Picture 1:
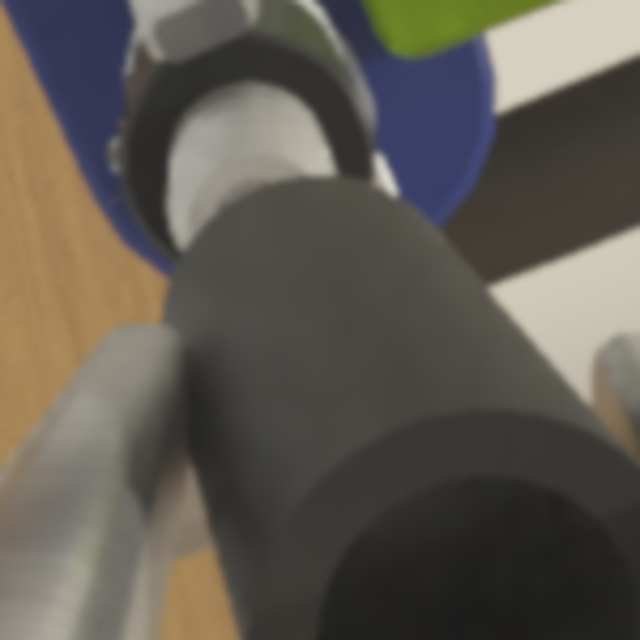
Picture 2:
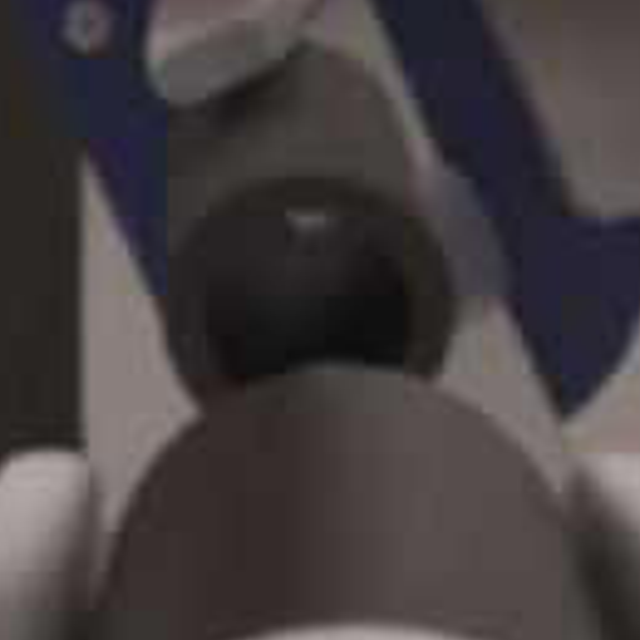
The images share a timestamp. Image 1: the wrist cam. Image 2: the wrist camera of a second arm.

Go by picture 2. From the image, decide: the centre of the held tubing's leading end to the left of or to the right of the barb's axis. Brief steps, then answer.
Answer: Leading end at (308, 316), barb at (335, 459)
Gap along the axis ≈ 25.1 mm
Pushed straight on, it lands at (309, 420)
Its miss has a component of 26.8 px to the left
Scale that way ≈ 21.25 px/mm
Offset = 26.8 / 21.25 = 1.3 mm
Answer: left
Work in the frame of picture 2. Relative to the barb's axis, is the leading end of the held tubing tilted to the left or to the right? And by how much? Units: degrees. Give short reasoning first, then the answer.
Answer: Leading end at (308, 316)
30 mm back along its center line: (292, 197)
If it were straight, that would be at (307, 227)
The difference has a component of 15.1 px to the left
At about 15.12 px/mm, that's 15.1 / 15.12 = 1.0 mm
Its back end leans asin(1.0 / 30) = 2° that way, so its leading end points to the right
Answer: 2° right
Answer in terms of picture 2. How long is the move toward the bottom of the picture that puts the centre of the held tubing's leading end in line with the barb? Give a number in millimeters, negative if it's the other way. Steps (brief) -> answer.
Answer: Leading end at (308, 316), barb at (335, 459)
Gap along the axis ≈ 25.1 mm
Pushed straight on, it lands at (309, 420)
Its miss has a component of 38.4 px toward the top of the picture
Scale that way ≈ 20.66 px/mm
Offset = 38.4 / 20.66 = 1.9 mm
Answer: +1.9
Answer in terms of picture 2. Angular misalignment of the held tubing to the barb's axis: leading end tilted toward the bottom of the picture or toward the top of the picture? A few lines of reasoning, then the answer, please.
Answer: Leading end at (308, 316)
30 mm back along its center line: (292, 197)
If it were straight, that would be at (307, 227)
The difference has a component of 30.6 px toward the top of the picture
At about 14.93 px/mm, that's 30.6 / 14.93 = 2.0 mm
Its back end leans asin(2.0 / 30) = 4° that way, so its leading end points toward the bottom of the picture
Answer: down
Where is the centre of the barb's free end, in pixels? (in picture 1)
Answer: (258, 222)
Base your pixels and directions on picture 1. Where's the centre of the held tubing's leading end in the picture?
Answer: (315, 326)
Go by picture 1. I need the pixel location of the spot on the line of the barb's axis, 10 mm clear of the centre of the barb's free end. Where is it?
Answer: (263, 257)
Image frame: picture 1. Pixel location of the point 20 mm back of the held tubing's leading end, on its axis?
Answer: (373, 435)
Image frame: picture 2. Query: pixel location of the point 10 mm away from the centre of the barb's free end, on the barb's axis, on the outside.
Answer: (333, 410)
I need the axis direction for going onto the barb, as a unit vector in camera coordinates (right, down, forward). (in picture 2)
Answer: [-0.02, 0.19, -0.98]
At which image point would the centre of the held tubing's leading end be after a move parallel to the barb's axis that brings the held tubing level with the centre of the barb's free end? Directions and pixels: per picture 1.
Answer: (293, 228)
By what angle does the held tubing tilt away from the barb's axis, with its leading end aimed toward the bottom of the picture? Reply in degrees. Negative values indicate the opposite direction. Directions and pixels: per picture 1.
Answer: 0
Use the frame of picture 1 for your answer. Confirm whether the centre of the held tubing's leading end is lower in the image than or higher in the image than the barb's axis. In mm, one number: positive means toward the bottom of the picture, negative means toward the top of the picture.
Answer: +0.4
